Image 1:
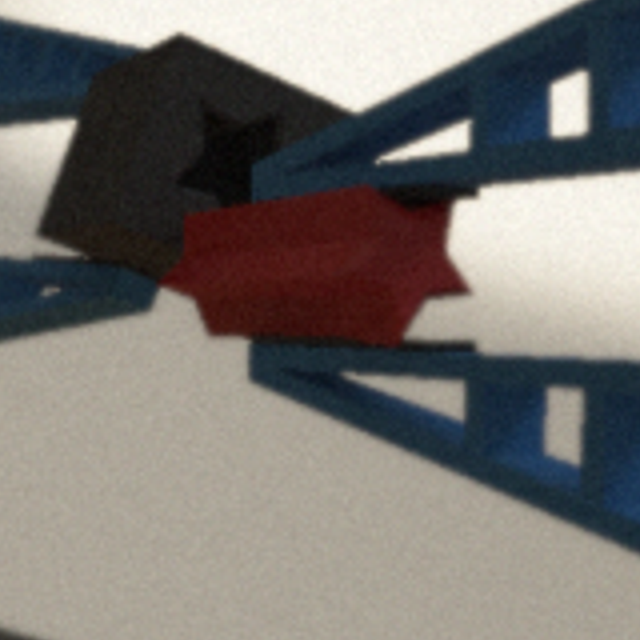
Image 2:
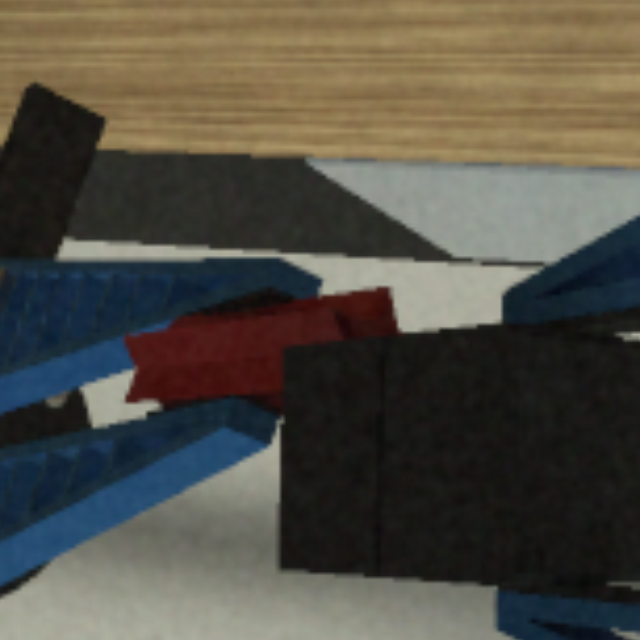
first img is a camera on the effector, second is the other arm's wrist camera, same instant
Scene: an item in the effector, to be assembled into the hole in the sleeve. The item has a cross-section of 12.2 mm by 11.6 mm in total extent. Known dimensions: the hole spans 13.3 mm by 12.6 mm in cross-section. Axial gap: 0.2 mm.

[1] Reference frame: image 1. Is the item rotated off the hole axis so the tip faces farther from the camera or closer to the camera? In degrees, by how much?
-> 0 degrees
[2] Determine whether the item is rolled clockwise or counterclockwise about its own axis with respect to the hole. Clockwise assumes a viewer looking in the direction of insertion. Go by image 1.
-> clockwise
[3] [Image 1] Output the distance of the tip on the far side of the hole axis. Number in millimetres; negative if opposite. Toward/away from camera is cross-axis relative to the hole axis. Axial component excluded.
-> -5
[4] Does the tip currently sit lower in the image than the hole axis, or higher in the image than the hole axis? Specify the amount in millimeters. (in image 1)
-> lower, 10 mm
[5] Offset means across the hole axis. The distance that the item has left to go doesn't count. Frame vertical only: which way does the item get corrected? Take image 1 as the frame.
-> Toward the top
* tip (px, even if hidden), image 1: [211, 272]
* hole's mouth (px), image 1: [239, 166]
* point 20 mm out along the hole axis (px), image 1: [328, 146]
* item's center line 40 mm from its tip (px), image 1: [411, 259]
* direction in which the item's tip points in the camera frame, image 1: [-0.31, 0.02, 0.95]
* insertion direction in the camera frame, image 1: [-0.31, 0.02, 0.95]
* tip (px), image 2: [380, 348]
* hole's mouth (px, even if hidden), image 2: [371, 462]
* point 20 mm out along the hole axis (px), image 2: [250, 464]
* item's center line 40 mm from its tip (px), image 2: [159, 370]
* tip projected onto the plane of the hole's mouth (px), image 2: [381, 348]
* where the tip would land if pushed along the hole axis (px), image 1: [211, 272]
